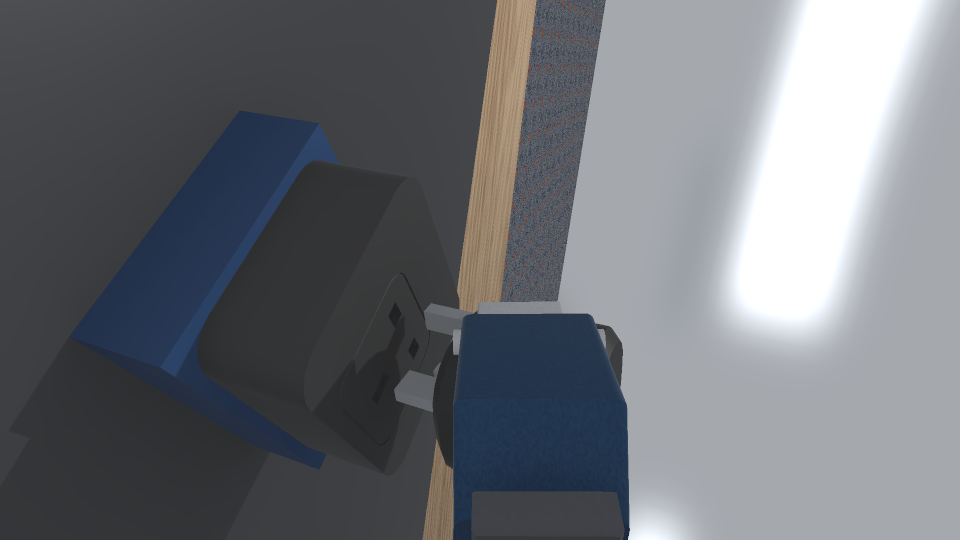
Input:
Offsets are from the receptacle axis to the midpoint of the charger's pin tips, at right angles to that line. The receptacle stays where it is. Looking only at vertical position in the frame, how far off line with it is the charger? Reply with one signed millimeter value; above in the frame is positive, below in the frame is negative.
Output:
+1 mm
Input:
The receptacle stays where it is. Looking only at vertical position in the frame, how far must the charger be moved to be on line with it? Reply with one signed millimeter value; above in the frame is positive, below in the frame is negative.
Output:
-1 mm
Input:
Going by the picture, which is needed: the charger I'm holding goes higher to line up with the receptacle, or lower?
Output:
lower
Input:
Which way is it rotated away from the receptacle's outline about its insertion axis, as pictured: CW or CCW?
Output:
CW
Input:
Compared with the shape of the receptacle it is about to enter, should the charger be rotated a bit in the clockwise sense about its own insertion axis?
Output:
No
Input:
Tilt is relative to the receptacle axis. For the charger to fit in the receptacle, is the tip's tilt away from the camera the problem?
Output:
Yes
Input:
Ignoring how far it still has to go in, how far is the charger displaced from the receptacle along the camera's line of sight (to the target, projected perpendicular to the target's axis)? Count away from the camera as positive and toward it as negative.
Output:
+2 mm
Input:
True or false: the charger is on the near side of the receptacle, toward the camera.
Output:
False
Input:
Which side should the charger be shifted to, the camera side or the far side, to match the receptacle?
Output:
The camera side, 2 mm.
